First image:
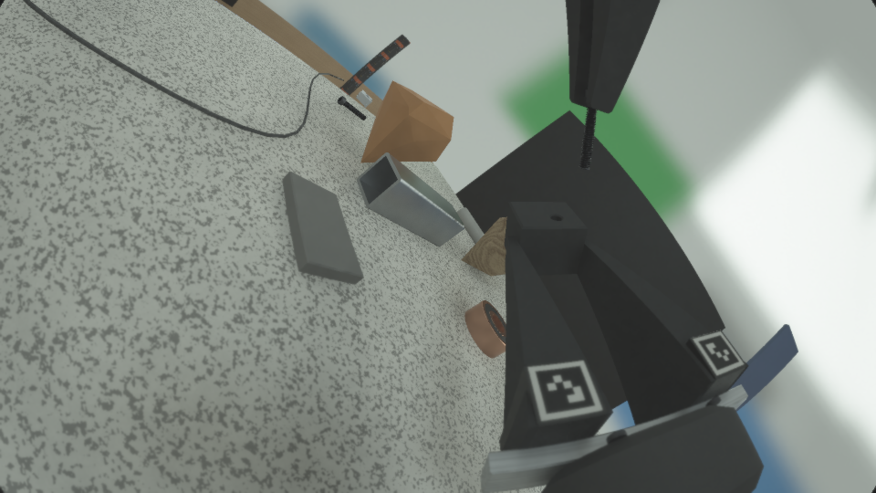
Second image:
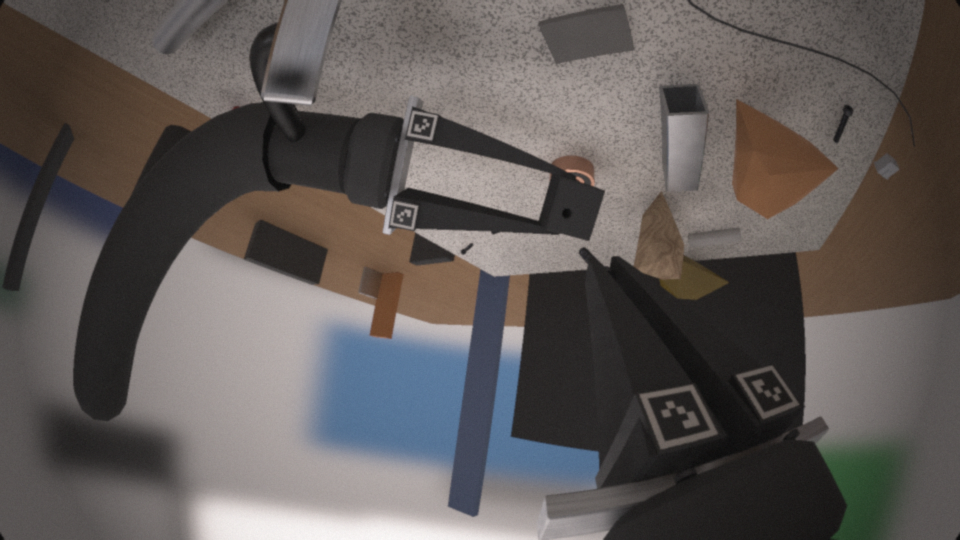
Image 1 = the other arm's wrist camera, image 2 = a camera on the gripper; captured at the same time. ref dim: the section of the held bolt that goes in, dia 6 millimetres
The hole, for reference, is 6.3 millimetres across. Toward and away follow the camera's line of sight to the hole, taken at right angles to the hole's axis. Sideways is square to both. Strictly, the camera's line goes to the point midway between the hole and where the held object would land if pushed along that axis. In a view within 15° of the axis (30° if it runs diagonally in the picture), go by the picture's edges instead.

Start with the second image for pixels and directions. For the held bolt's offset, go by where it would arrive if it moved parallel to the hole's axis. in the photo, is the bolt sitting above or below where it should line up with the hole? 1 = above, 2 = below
2

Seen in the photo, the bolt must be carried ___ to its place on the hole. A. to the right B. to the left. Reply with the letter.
B
